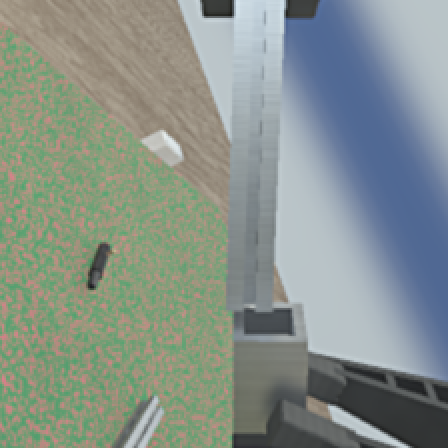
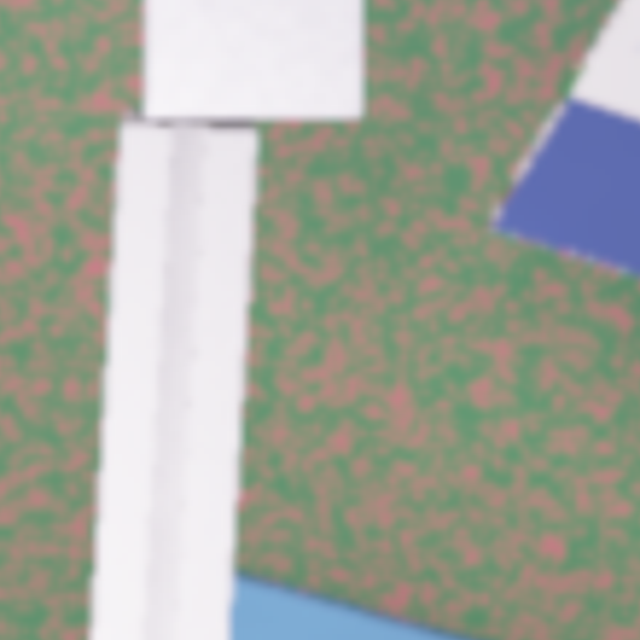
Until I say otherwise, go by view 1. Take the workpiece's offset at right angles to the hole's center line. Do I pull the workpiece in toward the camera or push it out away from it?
Pull it in toward the camera, 4.5 mm.

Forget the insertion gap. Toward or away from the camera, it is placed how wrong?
Too far away from the camera

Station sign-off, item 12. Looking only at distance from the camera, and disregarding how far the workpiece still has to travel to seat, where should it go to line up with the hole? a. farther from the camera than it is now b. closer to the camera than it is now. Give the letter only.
b

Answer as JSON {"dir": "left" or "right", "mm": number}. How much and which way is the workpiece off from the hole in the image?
{"dir": "left", "mm": 4.5}

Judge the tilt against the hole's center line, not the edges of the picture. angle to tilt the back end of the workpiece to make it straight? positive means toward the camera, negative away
+3°

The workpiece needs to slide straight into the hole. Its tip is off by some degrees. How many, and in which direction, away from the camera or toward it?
3 degrees, toward the camera.
